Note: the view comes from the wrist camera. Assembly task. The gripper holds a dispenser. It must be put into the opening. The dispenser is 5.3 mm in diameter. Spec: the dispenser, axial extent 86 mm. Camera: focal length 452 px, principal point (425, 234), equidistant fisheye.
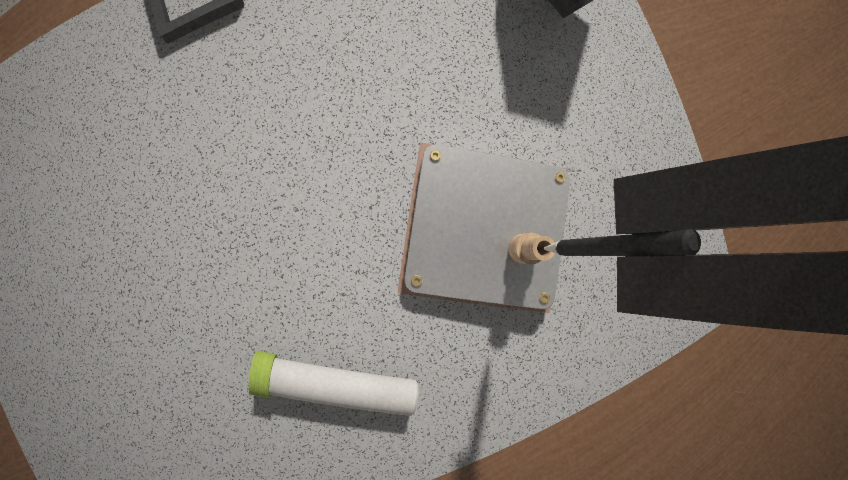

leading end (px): (545, 248)
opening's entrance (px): (544, 248)
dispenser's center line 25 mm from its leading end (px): (573, 247)
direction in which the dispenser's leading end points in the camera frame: [-0.11, 0.04, 0.99]
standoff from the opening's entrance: 9 mm
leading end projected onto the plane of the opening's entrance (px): (537, 248)

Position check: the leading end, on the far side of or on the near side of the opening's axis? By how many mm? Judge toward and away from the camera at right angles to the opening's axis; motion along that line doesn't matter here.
3 mm to the near side

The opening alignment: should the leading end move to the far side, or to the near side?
far side

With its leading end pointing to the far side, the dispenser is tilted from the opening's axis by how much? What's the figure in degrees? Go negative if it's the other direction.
-3

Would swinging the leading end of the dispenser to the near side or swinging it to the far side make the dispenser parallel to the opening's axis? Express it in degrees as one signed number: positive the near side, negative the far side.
-3

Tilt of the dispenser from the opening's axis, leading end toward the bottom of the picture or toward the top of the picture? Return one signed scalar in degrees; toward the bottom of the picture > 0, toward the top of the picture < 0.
0

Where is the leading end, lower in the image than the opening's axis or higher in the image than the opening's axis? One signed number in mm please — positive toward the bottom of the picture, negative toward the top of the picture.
0
